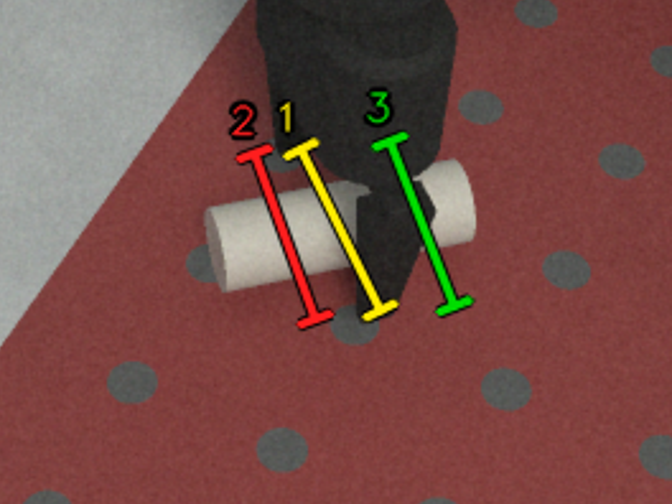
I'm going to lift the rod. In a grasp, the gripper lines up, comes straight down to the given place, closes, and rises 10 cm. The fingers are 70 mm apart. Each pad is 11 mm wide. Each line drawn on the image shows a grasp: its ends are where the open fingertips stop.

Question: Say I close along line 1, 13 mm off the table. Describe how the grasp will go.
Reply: It's held firmly, and lifts cleanly.
